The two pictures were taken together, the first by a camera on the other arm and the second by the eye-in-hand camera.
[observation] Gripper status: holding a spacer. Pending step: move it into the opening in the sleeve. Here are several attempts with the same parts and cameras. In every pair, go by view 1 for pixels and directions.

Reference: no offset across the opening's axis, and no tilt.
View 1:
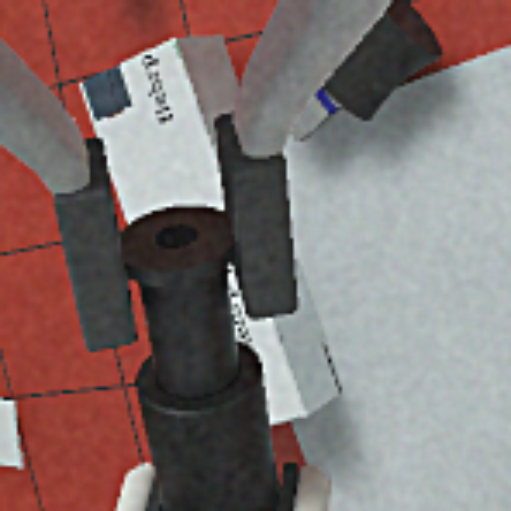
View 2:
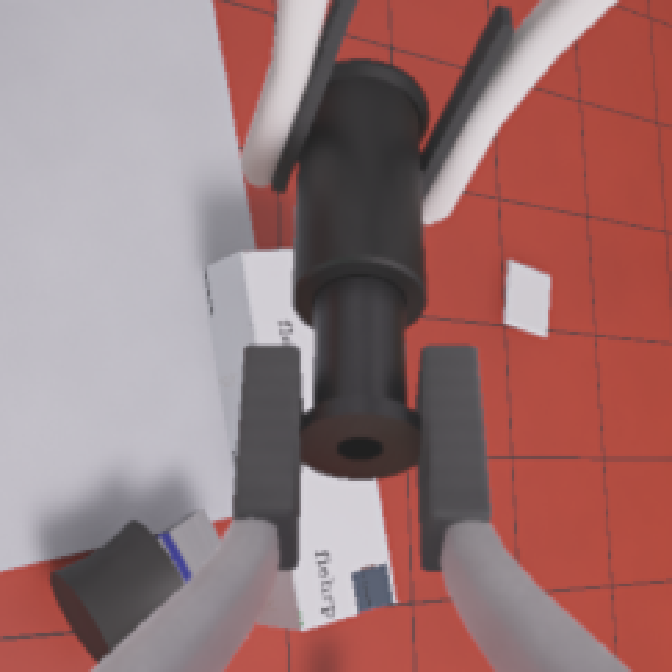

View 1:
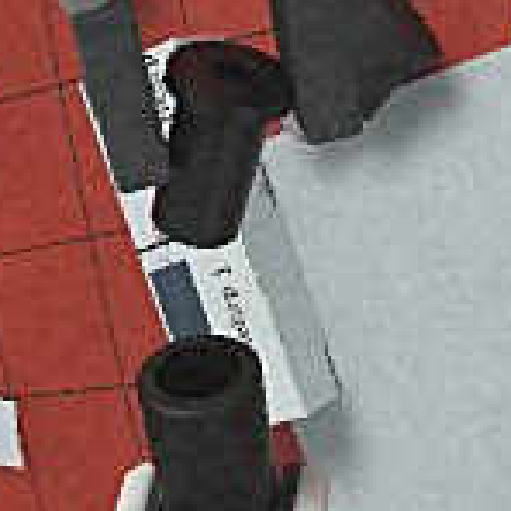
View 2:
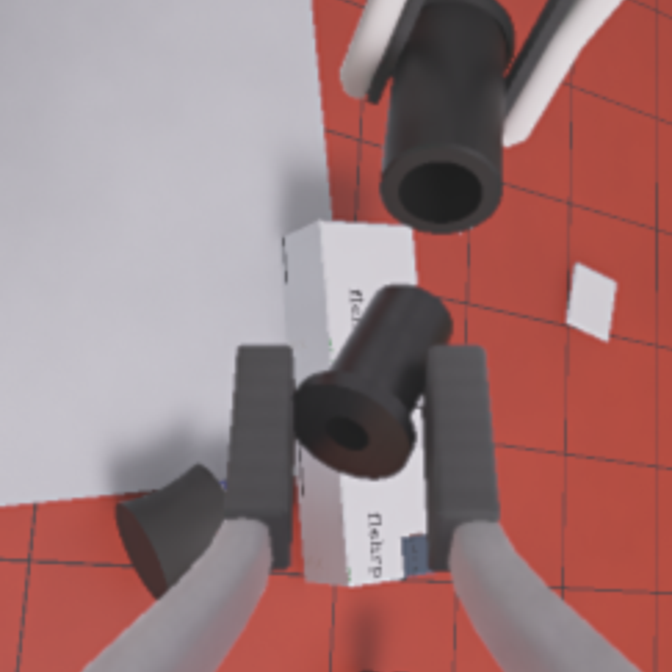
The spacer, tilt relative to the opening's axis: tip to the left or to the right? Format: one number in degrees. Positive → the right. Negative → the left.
-17

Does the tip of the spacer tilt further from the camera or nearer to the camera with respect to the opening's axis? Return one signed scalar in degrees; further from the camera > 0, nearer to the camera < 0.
6

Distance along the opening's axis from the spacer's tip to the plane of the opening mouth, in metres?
0.0202 m

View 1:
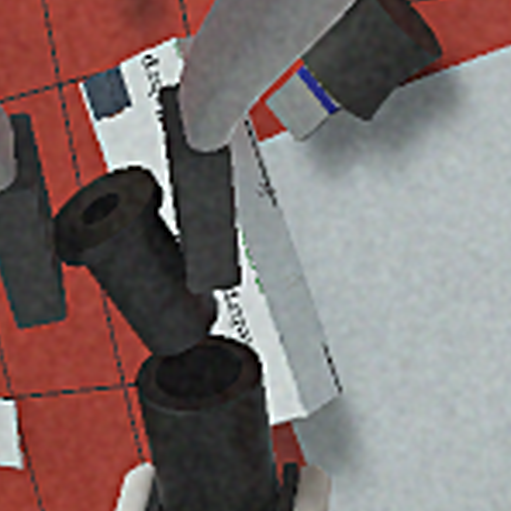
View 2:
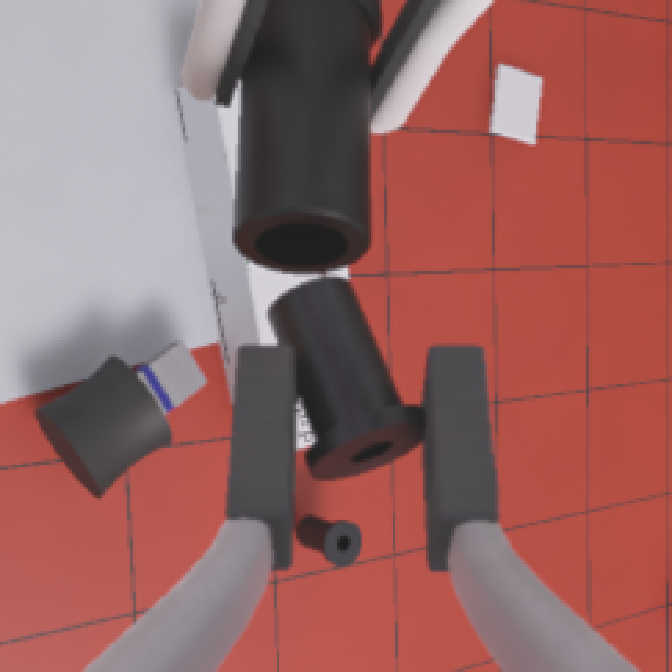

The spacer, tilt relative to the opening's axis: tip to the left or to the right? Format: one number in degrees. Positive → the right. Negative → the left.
21

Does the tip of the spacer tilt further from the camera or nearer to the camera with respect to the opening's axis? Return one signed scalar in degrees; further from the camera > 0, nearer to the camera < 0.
2

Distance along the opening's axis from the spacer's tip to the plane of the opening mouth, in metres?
0.0058 m

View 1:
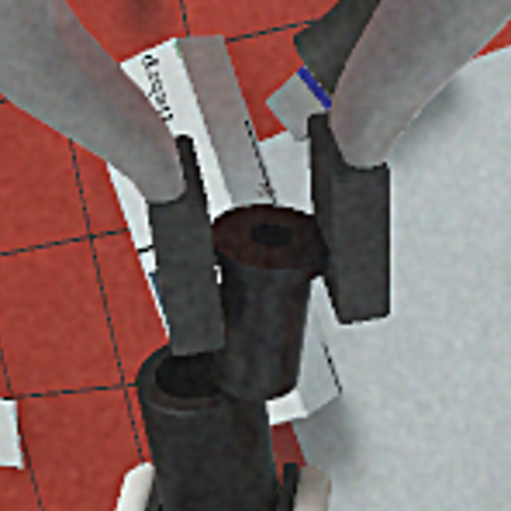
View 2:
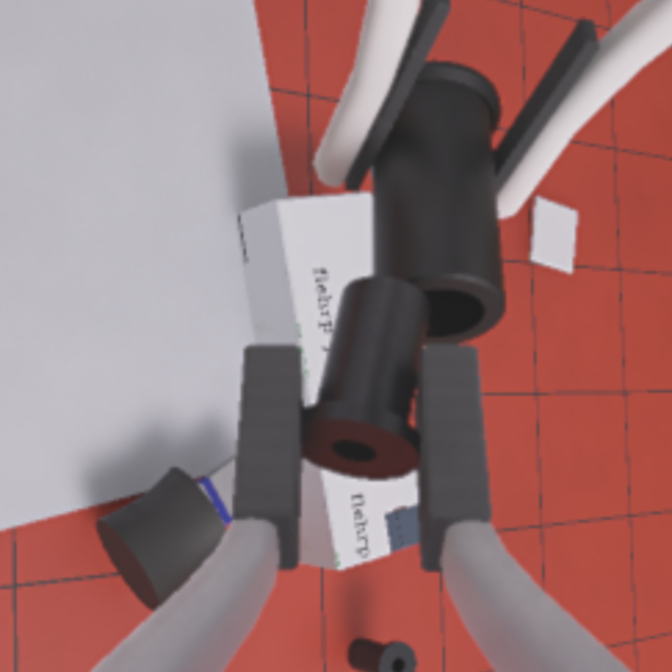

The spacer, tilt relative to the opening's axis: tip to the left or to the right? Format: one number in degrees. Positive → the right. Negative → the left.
-11

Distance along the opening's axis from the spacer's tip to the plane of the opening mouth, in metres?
0.0013 m

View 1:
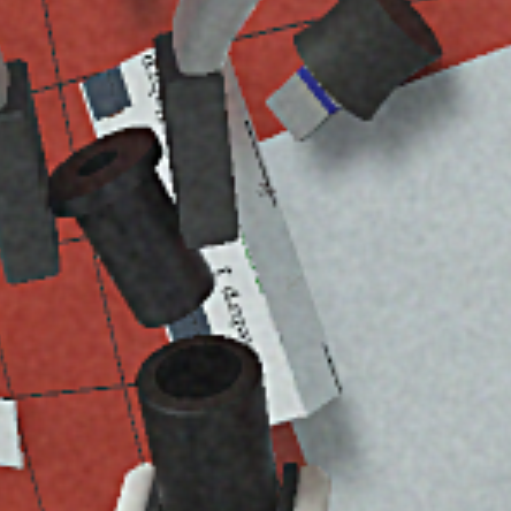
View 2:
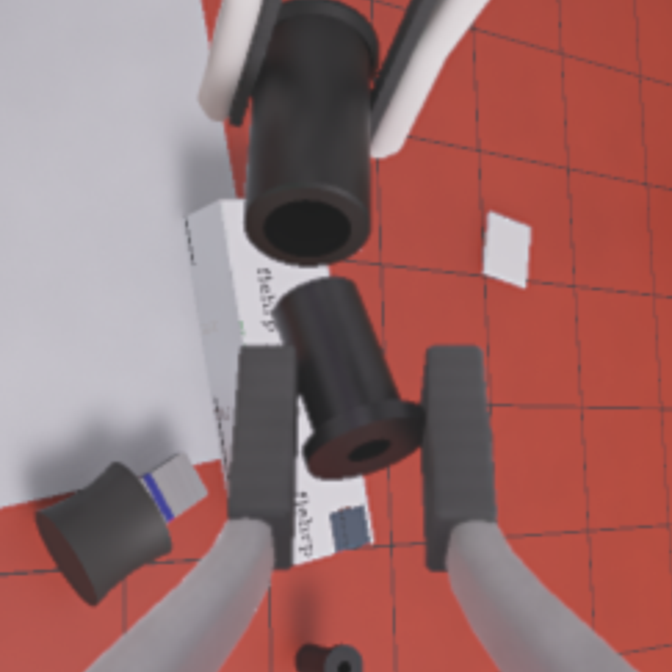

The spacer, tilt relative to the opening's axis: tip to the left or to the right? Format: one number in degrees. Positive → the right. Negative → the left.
18

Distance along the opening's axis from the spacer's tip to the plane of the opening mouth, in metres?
0.0118 m

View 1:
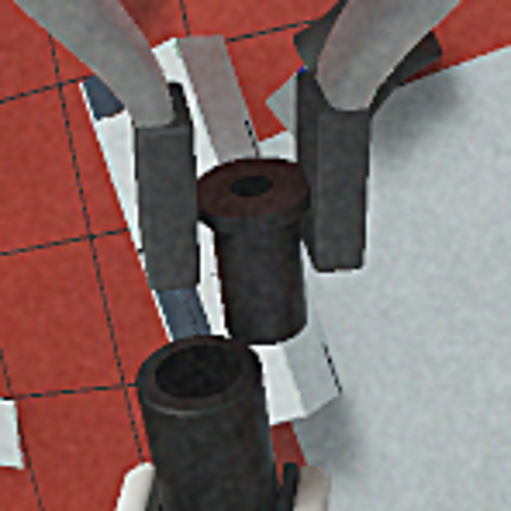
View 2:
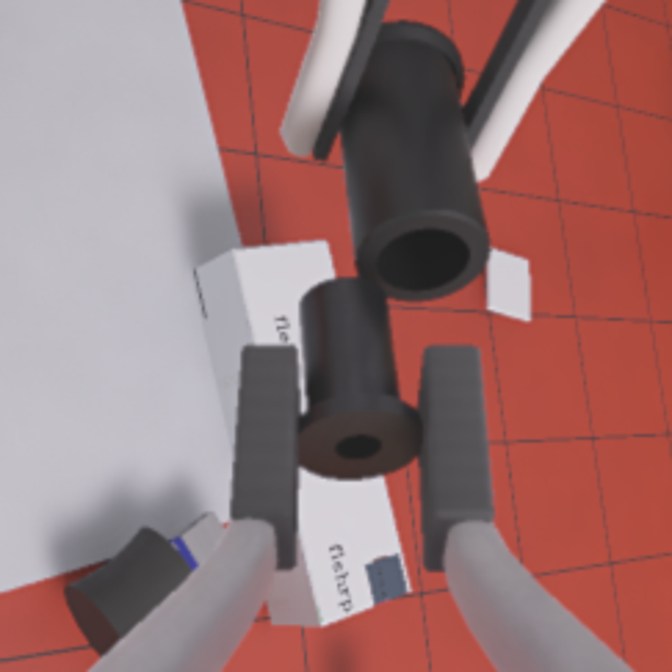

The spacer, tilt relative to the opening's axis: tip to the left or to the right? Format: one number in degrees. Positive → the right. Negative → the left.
0

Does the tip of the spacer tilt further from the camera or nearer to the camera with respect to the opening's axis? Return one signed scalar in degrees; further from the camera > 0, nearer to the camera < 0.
0

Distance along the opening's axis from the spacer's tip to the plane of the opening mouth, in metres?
0.0029 m
